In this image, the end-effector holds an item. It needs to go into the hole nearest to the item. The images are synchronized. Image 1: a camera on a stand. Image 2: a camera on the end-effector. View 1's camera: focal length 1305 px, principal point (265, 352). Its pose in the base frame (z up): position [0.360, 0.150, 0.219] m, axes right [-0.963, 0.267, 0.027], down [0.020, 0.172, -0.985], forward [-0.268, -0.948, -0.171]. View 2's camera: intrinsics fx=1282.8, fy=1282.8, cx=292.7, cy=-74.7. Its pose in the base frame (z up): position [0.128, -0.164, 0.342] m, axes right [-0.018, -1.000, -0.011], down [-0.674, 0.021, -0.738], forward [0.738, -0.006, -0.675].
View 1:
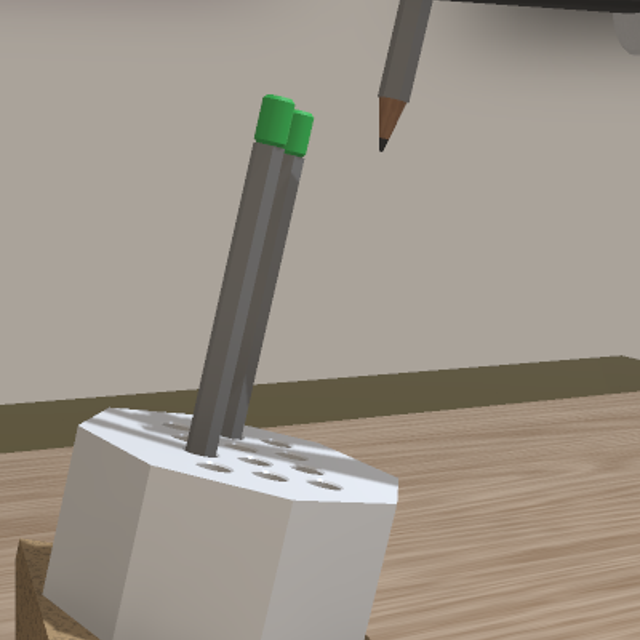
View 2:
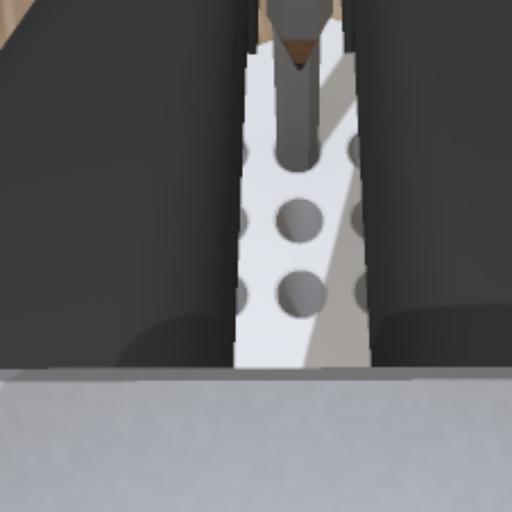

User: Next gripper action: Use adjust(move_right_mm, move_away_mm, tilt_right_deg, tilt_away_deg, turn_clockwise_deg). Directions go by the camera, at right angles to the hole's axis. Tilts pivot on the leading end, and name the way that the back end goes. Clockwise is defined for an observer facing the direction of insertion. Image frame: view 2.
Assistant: adjust(0.0, 0.1, 0, 0, 0)
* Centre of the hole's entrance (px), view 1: (306, 469)
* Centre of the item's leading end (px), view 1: (381, 151)
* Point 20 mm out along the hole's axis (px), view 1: (323, 395)
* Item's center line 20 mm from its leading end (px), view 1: (399, 73)
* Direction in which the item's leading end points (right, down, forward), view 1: [-0.22, 0.97, 0.11]
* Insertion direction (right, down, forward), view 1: [-0.22, 0.97, 0.11]
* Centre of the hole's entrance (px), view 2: (301, 292)
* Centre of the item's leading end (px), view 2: (299, 68)
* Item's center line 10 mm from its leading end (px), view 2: (299, 28)
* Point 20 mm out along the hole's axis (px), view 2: (300, 251)
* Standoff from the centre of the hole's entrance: 84.2 mm
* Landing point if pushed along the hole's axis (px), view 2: (301, 293)
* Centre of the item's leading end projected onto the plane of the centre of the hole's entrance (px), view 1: (307, 469)
